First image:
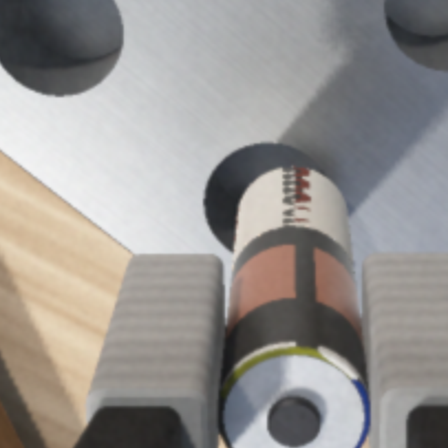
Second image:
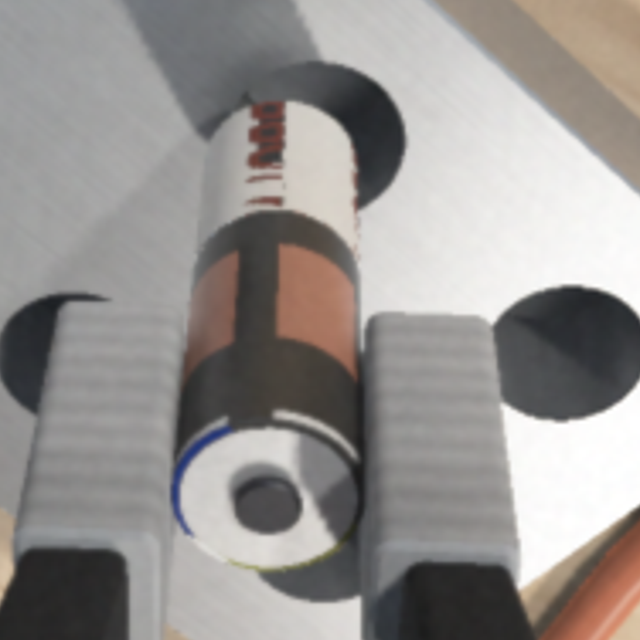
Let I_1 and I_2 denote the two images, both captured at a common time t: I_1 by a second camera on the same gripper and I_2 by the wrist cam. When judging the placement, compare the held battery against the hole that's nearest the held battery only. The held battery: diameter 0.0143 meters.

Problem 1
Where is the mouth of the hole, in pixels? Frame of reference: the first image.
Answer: (267, 203)

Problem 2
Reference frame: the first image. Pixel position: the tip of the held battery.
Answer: (292, 218)

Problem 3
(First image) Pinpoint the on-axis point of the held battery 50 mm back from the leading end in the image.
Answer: (293, 418)

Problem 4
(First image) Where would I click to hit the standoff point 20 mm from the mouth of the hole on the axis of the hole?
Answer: (265, 264)

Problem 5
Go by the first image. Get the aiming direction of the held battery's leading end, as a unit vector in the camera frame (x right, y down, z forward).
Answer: [0.00, -0.34, 0.94]

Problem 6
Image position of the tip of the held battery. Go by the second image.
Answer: (280, 167)

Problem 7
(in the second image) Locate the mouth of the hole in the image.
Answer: (315, 143)

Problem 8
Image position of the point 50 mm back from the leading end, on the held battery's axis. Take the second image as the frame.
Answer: (268, 499)

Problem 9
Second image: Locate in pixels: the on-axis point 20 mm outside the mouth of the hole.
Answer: (315, 251)

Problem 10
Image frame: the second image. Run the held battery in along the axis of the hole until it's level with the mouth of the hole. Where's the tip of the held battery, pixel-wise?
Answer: (281, 141)

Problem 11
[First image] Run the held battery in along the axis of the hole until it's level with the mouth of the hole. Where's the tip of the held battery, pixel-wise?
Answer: (292, 204)

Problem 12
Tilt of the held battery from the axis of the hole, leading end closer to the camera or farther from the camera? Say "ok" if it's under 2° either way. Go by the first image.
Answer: ok
